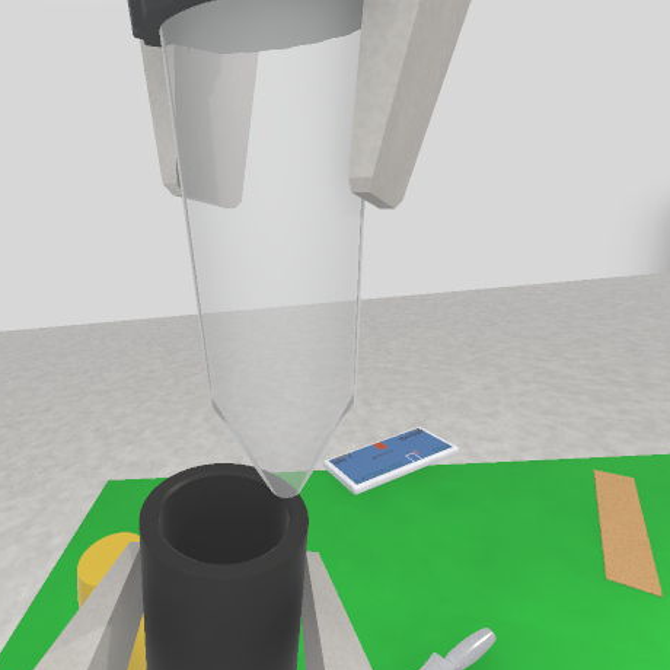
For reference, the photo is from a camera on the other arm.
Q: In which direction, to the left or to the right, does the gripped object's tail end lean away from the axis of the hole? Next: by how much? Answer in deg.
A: 6 deg left

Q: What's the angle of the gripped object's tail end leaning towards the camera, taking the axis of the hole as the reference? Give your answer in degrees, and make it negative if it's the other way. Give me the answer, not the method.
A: 10

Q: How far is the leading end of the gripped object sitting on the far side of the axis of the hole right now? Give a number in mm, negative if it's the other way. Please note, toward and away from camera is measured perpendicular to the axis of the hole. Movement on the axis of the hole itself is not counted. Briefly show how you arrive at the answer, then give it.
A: Tip at (285, 485), hole at (224, 510)
Gap along the axis ≈ 11.1 mm
Pushed straight in, it lands at (282, 533)
Its miss has a component of 20.5 px nearer to the camera
Scale that way ≈ 3.4 px/mm
Offset = 20.5 / 3.4 = 6.0 mm
=> -6.0
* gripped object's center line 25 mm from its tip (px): (280, 372)
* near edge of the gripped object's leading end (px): (286, 498)
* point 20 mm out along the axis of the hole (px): (225, 425)
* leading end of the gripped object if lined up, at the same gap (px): (225, 464)
